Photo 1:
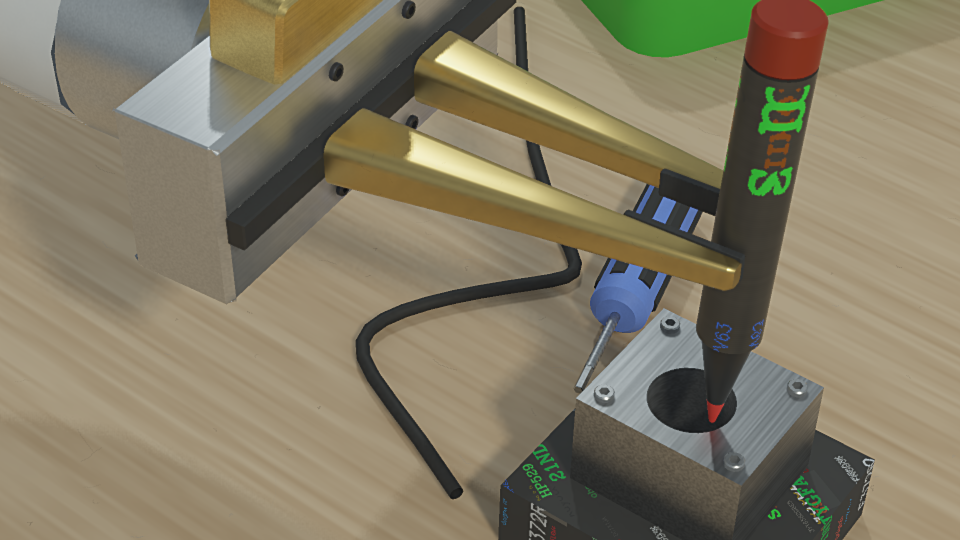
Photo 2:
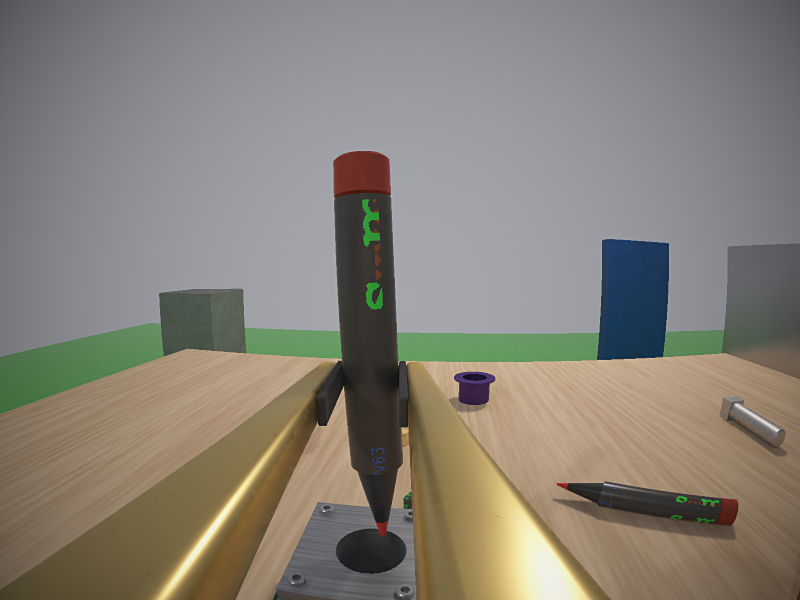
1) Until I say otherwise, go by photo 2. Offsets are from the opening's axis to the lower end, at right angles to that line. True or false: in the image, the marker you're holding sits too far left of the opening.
False
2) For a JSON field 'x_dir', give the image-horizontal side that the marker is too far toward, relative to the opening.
right
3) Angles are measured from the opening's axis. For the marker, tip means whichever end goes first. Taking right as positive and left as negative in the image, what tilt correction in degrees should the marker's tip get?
-2°
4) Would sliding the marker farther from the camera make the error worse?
Yes
